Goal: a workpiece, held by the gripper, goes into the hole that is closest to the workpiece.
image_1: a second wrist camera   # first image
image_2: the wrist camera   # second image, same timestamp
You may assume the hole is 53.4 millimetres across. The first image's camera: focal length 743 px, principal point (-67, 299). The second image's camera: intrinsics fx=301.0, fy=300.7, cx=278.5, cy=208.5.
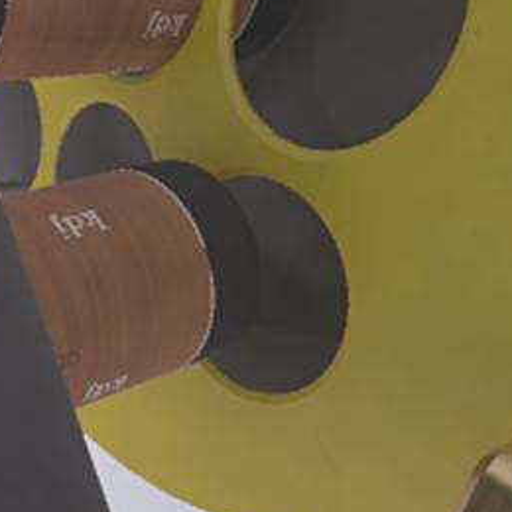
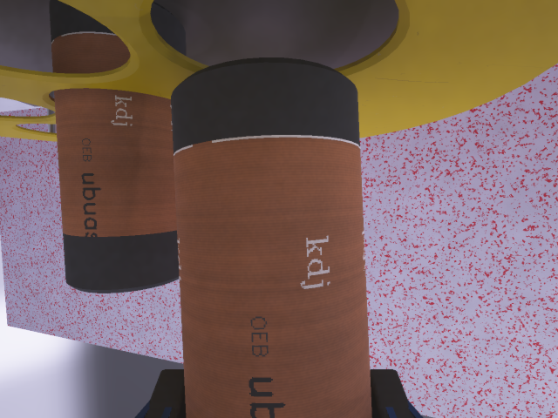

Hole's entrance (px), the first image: (245, 287)
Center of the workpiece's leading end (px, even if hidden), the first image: (183, 258)
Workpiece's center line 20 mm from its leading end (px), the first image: (120, 277)
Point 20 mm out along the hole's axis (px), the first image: (179, 301)
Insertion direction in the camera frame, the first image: [0.91, -0.18, 0.36]
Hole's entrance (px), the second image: (275, 45)
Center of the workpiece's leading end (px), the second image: (265, 98)
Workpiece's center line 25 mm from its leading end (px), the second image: (269, 187)
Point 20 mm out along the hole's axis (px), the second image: (275, 133)
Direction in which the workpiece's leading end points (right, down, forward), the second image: [-0.05, -1.00, -0.01]
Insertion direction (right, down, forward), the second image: [0.00, -1.00, -0.08]
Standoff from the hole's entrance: 8 mm
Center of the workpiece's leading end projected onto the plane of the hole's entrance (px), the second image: (265, 68)
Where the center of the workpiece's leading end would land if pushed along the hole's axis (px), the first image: (208, 253)
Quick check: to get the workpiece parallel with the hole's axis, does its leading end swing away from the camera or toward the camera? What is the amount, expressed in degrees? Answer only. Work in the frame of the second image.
Toward, 4°
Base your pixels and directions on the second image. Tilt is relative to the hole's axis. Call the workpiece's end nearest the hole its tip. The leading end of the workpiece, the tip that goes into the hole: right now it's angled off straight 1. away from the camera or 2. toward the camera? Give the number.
1
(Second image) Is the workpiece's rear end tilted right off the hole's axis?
Yes
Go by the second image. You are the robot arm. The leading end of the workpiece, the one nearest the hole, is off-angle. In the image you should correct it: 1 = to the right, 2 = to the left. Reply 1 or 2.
1
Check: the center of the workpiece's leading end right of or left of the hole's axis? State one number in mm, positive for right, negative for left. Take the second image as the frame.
-3
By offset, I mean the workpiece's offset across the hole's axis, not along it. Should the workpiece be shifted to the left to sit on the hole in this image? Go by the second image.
No
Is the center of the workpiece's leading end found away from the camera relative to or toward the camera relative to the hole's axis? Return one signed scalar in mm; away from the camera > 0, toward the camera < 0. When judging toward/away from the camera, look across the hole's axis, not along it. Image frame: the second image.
14
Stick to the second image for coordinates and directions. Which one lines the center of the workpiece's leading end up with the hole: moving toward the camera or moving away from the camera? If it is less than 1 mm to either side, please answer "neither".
Toward
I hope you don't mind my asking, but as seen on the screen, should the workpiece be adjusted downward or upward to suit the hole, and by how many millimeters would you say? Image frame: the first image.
Downward, 10 mm
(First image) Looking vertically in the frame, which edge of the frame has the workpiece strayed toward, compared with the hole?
The top edge
